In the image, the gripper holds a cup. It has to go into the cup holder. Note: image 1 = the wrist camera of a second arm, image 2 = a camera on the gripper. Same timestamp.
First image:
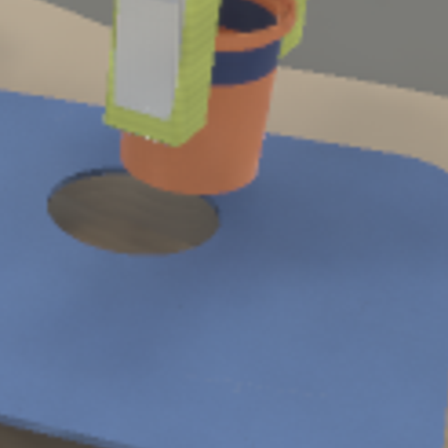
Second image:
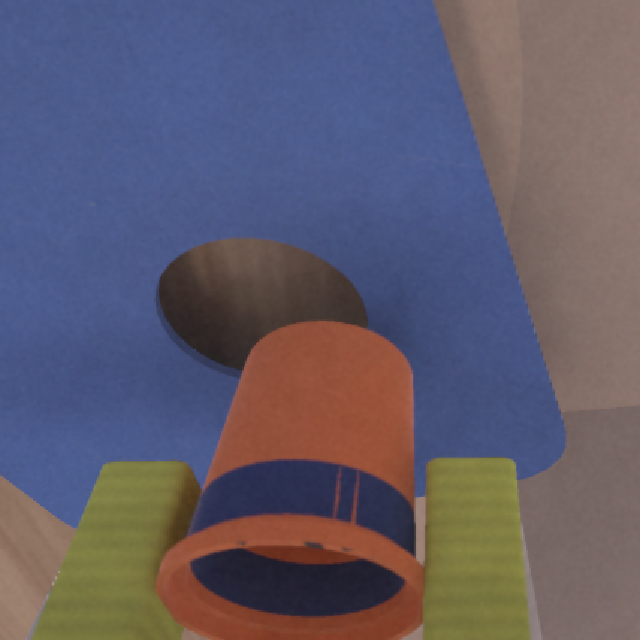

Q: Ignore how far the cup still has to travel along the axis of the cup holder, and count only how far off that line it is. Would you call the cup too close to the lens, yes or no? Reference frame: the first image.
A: No
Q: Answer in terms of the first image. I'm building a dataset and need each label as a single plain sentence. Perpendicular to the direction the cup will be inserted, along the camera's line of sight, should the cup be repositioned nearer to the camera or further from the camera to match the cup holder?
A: It should be repositioned nearer to the camera.
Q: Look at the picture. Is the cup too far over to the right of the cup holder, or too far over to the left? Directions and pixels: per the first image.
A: right
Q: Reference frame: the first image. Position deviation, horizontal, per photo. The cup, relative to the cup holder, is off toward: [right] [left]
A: Right
